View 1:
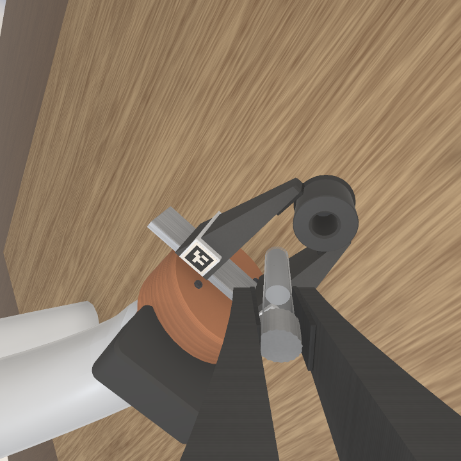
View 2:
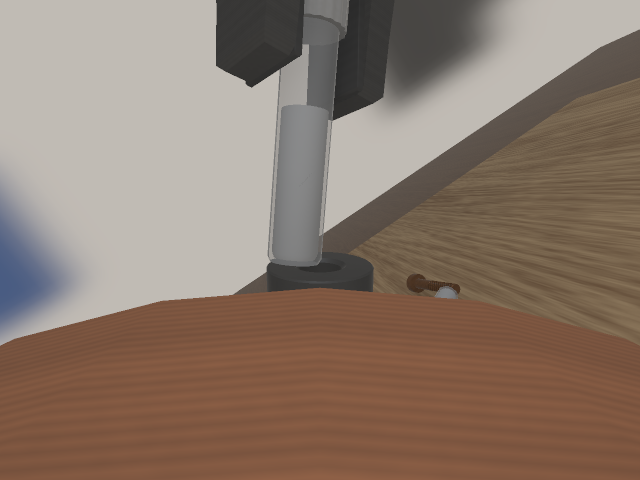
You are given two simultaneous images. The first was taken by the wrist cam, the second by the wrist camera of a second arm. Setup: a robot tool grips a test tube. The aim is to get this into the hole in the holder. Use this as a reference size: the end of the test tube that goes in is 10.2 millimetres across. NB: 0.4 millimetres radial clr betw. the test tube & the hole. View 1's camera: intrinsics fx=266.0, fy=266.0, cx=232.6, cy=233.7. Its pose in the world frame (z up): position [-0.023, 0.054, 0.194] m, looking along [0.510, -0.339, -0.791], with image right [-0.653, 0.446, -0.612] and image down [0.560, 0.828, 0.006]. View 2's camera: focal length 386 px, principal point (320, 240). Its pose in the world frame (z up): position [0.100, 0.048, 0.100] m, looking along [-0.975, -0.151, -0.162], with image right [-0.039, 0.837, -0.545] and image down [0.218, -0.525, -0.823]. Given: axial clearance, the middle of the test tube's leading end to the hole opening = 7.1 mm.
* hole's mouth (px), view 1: (324, 225)
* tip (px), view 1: (276, 255)
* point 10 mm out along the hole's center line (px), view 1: (325, 236)
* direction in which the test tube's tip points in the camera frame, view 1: [0.13, -0.43, 0.89]
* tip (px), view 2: (294, 262)
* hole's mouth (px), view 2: (320, 264)
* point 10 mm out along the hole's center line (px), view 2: (320, 225)
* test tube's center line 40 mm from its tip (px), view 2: (310, 41)
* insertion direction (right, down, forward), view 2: [0.00, 0.98, 0.22]
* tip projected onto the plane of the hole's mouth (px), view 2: (294, 297)
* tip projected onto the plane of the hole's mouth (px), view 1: (278, 247)
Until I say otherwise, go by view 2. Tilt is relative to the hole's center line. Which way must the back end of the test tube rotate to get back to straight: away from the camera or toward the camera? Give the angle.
Toward the camera, 6.9°
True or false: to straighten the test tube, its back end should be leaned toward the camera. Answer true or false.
true
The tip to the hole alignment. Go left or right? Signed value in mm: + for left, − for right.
-5.6
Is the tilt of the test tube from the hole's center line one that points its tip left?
yes
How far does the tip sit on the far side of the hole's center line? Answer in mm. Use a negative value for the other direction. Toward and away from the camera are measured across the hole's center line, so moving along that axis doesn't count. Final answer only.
-22.5
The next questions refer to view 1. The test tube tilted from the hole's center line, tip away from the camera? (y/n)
yes
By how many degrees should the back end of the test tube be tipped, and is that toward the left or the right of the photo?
8.0°, toward the left.
